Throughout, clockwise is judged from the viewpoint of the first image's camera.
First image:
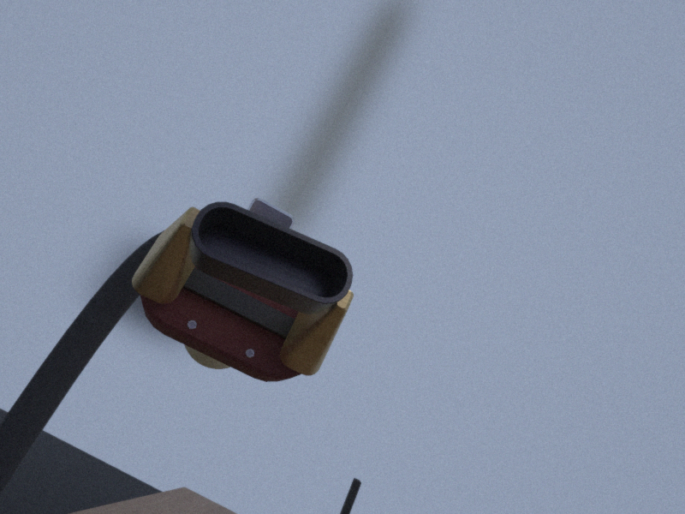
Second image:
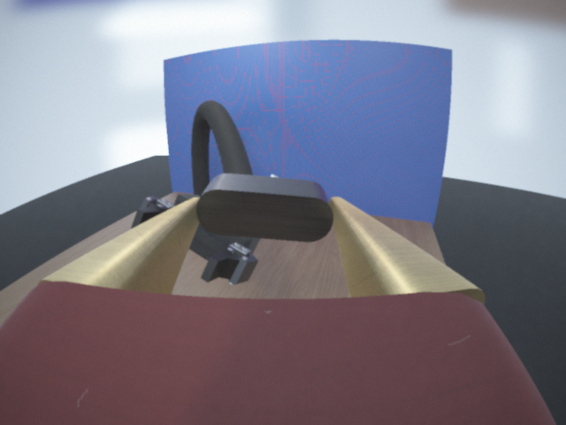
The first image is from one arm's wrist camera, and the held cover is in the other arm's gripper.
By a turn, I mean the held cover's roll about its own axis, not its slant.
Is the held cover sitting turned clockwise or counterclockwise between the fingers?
Counterclockwise

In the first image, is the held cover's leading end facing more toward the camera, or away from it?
Toward
